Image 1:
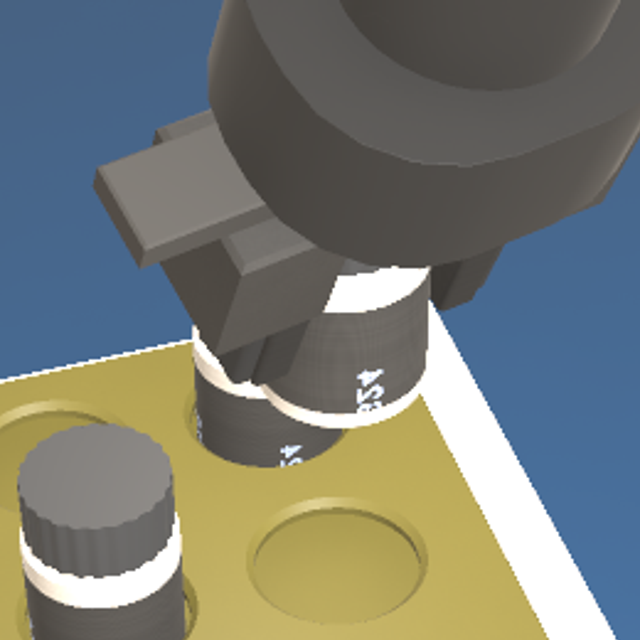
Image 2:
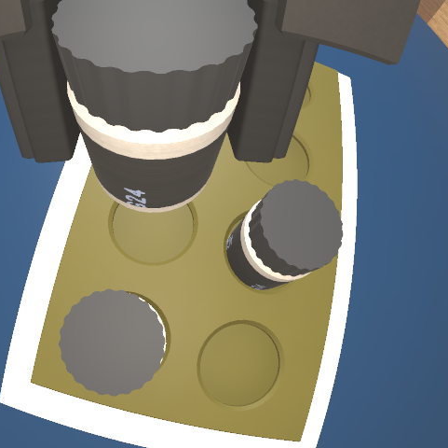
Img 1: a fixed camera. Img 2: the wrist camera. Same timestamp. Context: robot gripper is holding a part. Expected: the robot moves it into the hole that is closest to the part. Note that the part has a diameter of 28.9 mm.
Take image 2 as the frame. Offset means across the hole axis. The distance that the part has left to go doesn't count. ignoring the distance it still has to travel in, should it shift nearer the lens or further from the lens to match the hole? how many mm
nearer the lens, 1 mm
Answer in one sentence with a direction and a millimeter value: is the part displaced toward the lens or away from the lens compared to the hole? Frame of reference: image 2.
It is displaced 1 mm away from the lens.
